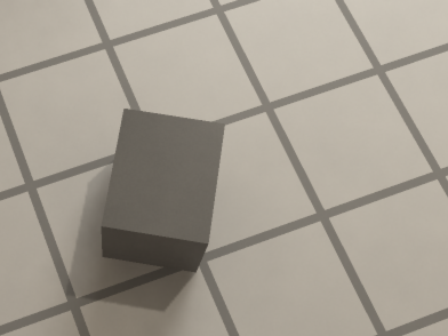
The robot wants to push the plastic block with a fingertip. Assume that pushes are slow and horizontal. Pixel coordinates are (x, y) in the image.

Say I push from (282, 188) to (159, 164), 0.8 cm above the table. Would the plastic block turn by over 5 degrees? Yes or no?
Yes
